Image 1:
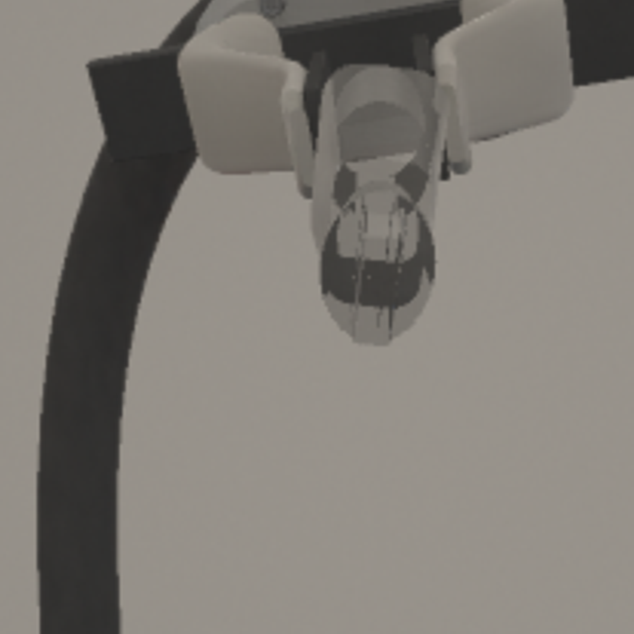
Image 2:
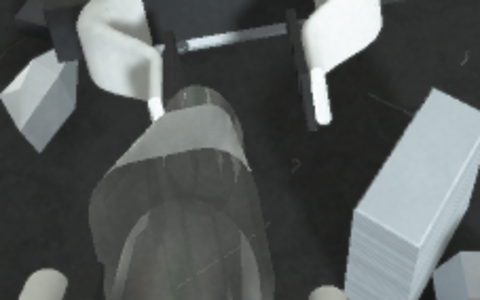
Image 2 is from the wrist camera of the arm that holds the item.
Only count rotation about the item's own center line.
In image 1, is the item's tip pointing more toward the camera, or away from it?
Toward
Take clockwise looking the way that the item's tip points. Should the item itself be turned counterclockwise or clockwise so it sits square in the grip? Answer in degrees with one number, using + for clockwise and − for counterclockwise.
16
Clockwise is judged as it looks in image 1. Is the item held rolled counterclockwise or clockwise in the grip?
Clockwise
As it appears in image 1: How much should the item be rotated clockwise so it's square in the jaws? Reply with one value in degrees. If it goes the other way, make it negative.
-16
